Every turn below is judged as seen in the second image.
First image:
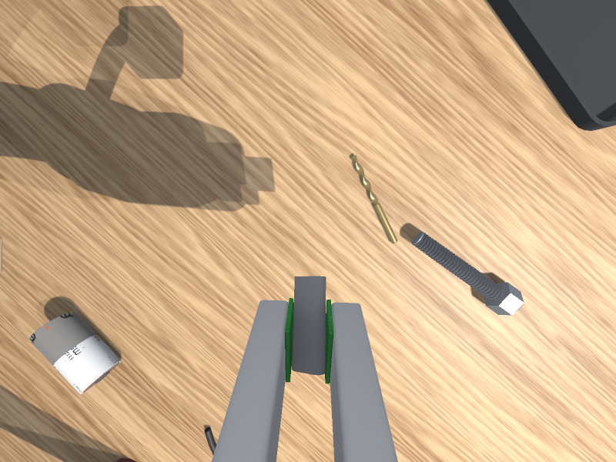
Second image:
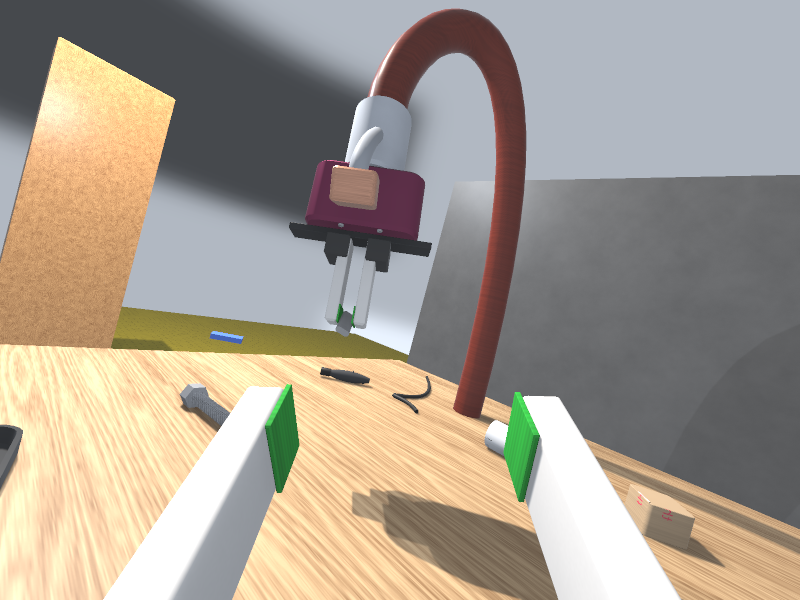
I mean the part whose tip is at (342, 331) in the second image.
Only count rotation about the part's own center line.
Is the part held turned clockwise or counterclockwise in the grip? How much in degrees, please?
clockwise, 28 deg

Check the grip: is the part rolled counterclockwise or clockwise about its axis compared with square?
clockwise
